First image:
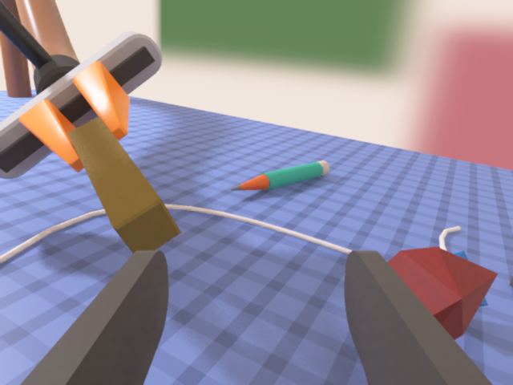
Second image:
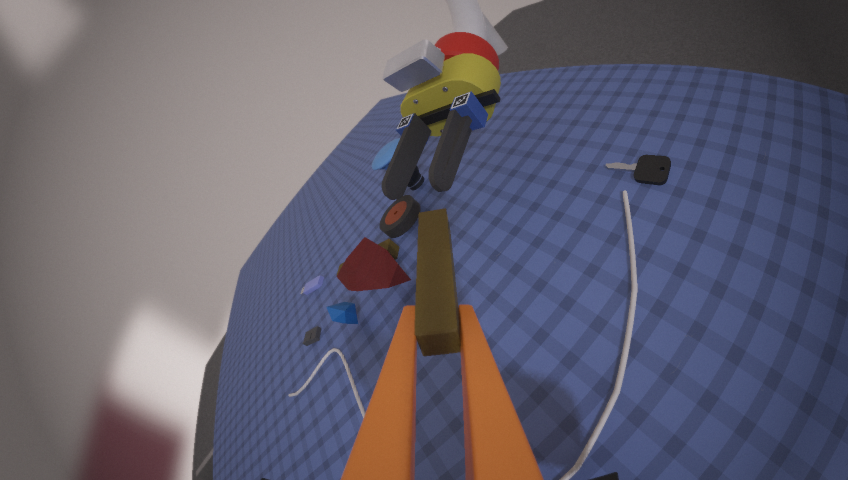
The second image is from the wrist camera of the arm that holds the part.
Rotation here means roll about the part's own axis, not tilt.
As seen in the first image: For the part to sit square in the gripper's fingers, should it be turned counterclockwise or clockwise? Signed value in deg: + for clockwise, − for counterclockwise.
-10

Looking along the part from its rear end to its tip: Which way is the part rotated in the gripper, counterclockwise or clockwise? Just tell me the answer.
counterclockwise

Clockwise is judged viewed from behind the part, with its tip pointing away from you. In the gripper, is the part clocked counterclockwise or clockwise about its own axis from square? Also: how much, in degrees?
counterclockwise, 10 degrees

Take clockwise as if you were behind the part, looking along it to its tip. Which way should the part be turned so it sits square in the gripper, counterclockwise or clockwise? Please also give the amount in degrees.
clockwise, 10 degrees
